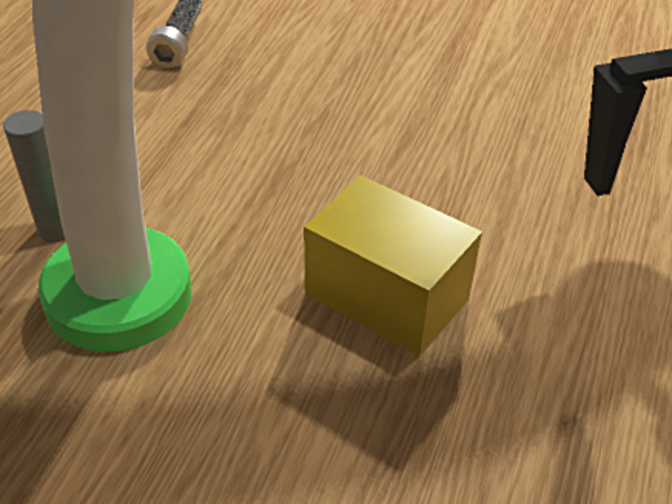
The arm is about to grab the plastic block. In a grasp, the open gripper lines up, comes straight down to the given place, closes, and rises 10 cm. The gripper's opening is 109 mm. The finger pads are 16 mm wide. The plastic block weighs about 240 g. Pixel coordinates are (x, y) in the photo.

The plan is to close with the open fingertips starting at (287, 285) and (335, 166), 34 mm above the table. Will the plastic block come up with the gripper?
No.
